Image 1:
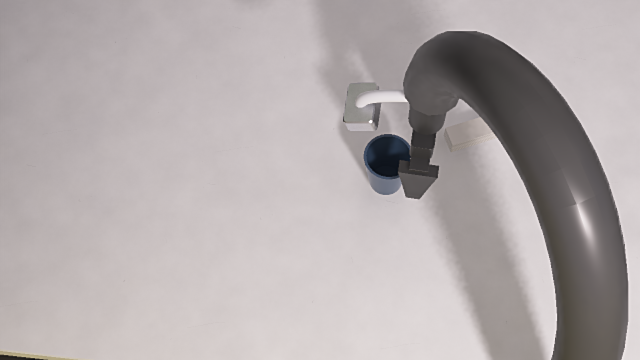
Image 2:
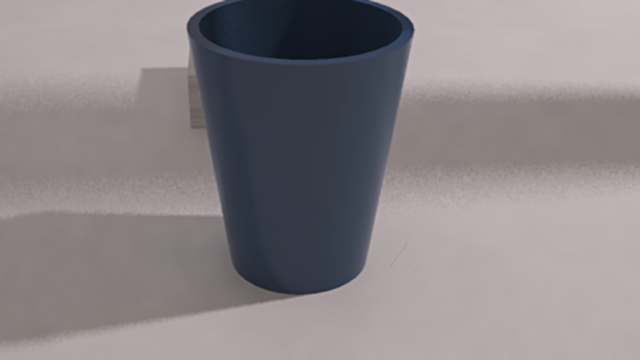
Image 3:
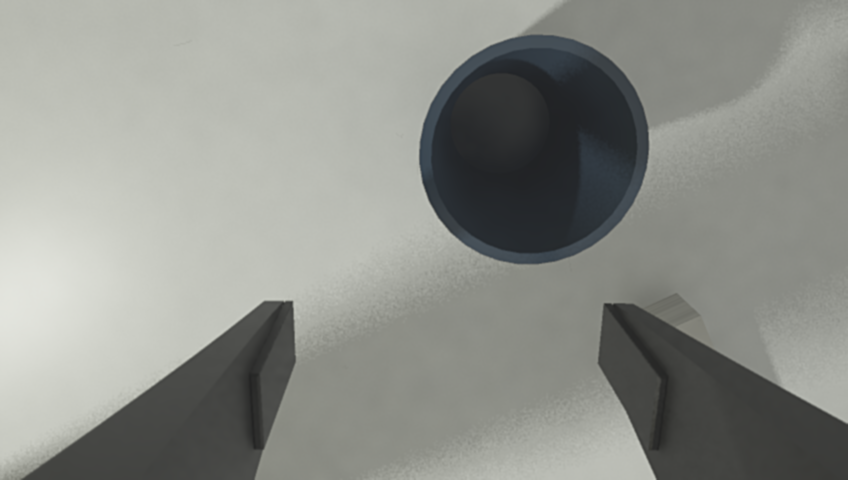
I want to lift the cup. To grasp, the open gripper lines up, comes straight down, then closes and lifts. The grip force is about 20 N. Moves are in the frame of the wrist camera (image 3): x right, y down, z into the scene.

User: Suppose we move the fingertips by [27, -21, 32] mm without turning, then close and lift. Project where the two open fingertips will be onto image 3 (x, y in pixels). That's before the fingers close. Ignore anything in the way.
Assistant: [407, 246] and [662, 249]

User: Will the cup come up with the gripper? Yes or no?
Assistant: No

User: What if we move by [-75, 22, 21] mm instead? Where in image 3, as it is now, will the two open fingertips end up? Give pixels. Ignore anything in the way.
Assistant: [41, 399] and [314, 400]

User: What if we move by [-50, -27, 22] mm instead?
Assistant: [134, 223] and [404, 226]

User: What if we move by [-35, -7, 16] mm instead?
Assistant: [176, 296] and [456, 298]

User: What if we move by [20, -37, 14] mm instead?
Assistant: [379, 185] and [660, 189]
